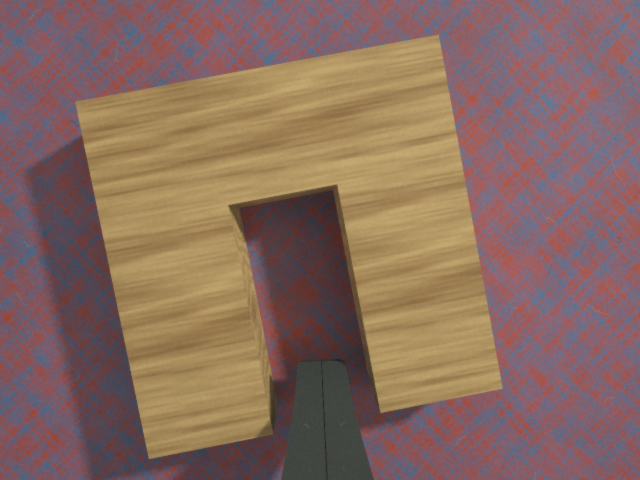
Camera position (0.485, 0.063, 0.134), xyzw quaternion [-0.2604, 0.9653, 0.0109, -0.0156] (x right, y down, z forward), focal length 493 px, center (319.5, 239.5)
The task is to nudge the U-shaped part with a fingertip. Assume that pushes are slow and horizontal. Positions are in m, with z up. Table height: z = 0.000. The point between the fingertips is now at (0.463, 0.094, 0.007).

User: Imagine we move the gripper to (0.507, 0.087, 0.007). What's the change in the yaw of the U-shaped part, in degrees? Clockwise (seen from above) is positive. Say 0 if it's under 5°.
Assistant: 29

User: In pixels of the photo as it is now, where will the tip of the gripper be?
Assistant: (185, 261)

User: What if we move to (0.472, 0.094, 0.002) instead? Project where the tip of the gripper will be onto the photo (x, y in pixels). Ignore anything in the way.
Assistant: (291, 349)

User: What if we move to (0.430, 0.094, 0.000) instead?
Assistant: (423, 423)

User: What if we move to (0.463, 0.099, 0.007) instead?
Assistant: (311, 389)

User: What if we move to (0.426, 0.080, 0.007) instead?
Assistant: (470, 394)
